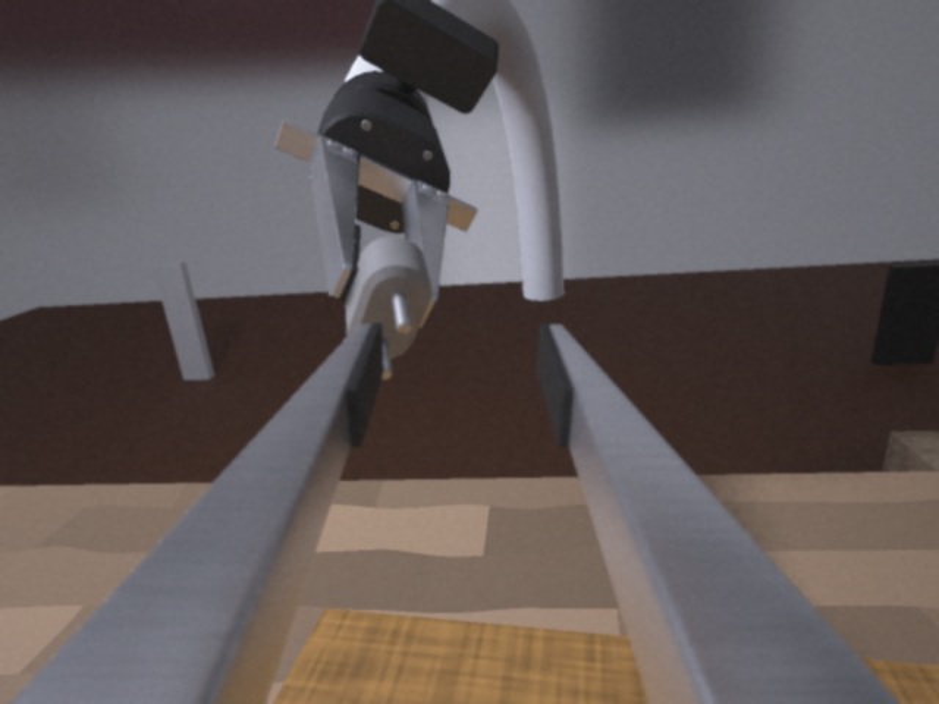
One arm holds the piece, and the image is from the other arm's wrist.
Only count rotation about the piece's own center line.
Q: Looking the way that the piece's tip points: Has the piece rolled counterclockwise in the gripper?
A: No
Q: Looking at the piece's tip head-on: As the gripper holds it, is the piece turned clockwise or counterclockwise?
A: Counterclockwise
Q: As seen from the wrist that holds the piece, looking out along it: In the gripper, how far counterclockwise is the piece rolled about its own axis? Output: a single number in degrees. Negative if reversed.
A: -6
